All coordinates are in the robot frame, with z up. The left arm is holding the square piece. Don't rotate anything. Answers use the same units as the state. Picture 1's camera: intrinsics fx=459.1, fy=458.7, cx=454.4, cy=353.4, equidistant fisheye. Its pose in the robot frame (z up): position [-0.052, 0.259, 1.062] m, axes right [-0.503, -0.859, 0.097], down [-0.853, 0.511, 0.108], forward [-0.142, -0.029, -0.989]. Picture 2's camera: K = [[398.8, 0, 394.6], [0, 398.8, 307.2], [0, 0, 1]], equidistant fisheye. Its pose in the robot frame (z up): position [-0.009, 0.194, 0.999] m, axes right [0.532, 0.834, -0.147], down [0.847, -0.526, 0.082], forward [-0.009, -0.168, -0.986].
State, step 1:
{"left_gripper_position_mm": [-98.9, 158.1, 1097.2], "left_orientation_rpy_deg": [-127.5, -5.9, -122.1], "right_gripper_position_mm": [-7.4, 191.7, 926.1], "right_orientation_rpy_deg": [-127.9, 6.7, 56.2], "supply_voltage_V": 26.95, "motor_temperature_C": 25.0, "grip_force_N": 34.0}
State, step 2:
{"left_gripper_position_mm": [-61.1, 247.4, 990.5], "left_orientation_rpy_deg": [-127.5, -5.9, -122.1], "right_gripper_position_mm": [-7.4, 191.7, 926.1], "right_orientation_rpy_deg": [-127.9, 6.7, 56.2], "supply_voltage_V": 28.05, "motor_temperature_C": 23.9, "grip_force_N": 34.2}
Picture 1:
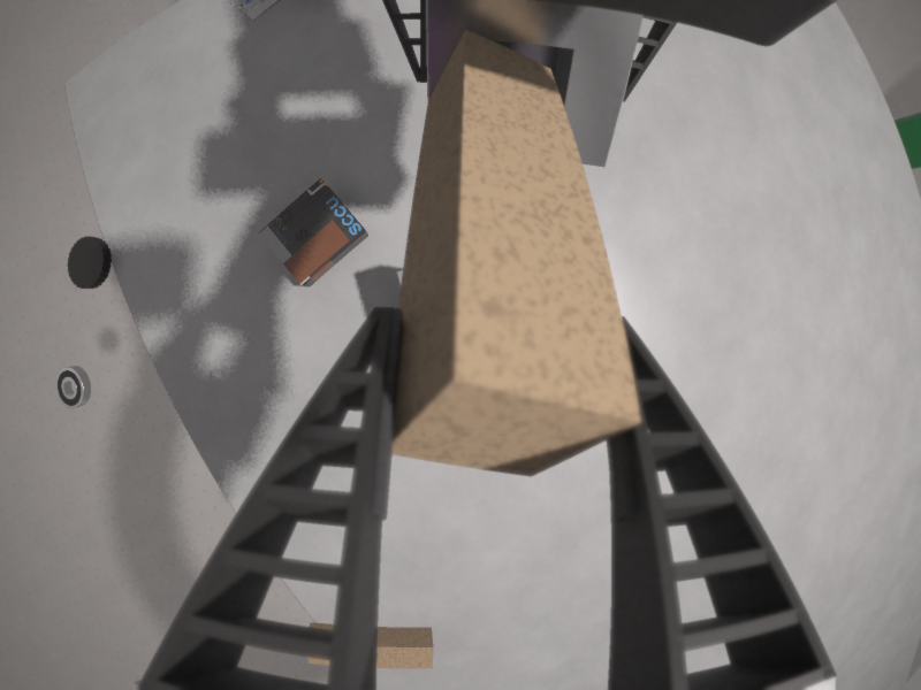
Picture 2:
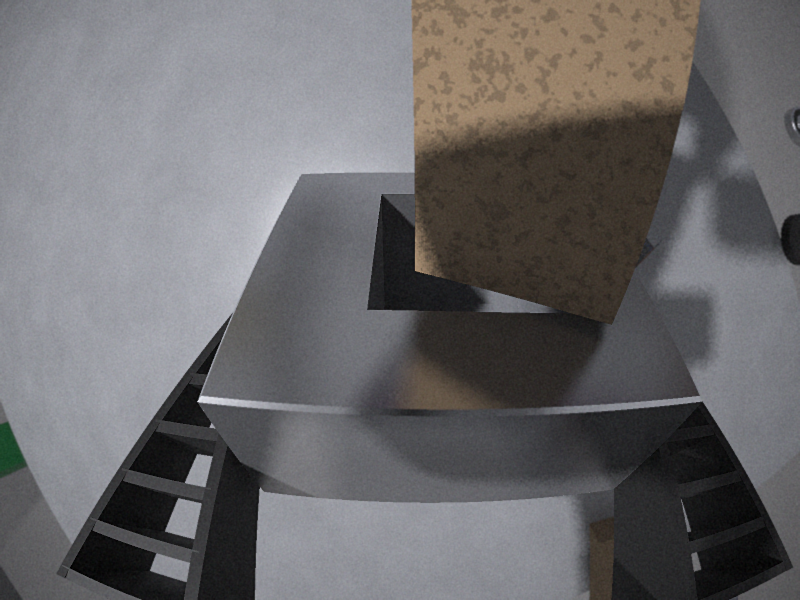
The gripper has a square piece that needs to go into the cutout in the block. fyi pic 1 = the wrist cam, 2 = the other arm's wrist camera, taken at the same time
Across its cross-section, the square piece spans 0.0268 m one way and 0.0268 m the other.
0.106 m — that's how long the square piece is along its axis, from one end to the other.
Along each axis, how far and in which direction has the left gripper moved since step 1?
[37.8, 89.3, -106.7]
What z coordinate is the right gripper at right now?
926.1 mm
